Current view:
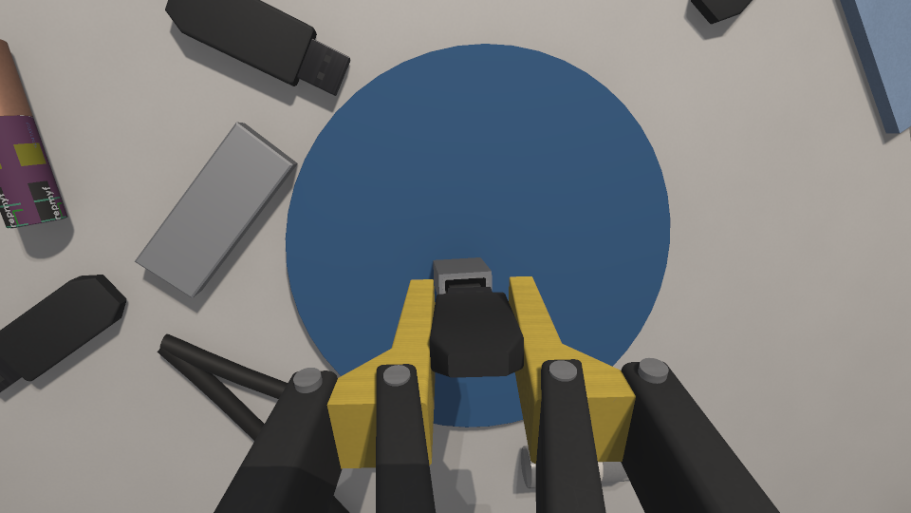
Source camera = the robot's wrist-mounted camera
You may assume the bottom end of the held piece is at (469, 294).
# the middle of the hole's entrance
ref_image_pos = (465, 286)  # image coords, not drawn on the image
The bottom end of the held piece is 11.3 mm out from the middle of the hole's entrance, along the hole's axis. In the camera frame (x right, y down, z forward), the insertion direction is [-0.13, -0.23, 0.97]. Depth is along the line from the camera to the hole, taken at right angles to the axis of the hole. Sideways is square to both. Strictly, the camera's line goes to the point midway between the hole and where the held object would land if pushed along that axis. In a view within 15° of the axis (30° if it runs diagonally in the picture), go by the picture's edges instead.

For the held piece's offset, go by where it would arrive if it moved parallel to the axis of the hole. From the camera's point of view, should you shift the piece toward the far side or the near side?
The far side
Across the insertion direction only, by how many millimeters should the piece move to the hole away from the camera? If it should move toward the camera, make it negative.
+1.3 mm
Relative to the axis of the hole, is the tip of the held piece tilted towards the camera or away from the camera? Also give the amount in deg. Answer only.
Away, 7 degrees
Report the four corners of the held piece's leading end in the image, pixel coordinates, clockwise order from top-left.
(447, 287), (490, 286), (491, 302), (448, 303)
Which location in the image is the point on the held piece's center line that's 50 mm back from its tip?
(478, 364)
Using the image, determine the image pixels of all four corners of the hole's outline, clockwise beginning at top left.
(444, 280), (485, 277), (486, 293), (445, 296)
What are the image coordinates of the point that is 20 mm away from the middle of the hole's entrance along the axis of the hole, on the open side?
(477, 308)
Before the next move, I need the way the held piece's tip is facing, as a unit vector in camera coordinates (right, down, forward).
[0.01, -0.16, 0.99]
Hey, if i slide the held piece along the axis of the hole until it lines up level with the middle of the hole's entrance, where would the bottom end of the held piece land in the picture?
(463, 283)
